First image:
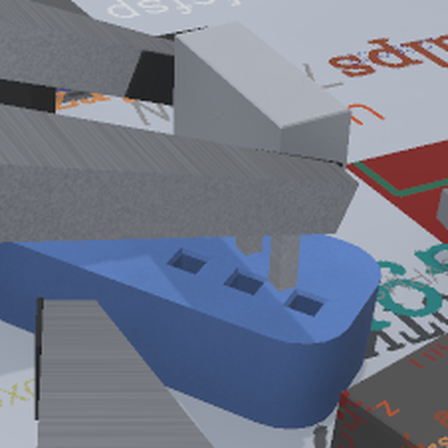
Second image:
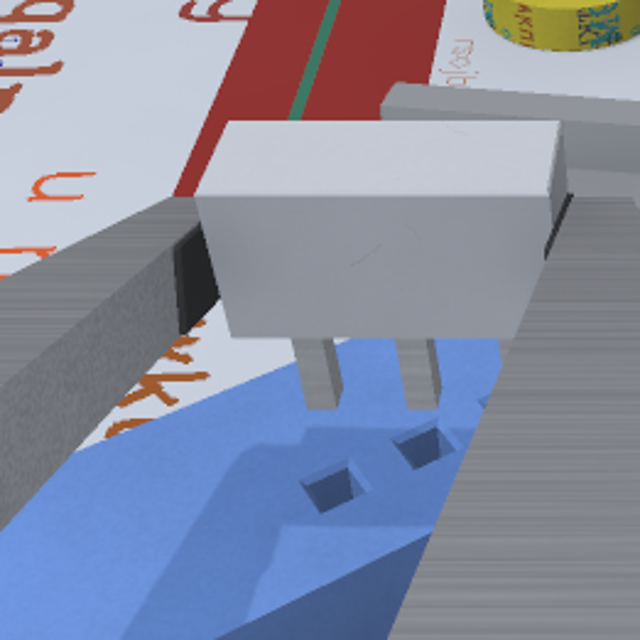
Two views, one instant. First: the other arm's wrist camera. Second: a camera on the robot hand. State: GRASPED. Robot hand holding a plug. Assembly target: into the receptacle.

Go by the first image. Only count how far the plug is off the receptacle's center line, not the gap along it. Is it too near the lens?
Yes
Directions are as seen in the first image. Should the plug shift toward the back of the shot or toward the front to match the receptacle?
Toward the back
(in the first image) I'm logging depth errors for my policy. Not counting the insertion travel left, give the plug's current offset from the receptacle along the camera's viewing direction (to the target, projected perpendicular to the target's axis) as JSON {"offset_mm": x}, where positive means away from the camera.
{"offset_mm": -1}
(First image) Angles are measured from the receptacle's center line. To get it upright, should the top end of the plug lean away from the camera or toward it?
away
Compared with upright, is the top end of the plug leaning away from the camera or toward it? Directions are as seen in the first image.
toward
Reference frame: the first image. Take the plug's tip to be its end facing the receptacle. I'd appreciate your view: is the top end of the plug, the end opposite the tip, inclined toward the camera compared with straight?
Yes
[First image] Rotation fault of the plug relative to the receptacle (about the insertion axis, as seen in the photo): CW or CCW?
CW
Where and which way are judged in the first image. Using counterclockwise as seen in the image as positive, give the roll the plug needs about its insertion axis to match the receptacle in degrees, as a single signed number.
37
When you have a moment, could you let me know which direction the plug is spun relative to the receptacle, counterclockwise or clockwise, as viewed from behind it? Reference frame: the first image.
Clockwise
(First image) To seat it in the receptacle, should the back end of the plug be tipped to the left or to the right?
right
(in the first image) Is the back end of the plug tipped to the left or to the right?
left
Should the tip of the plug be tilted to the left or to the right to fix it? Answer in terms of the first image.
The tip should be tilted to the left.
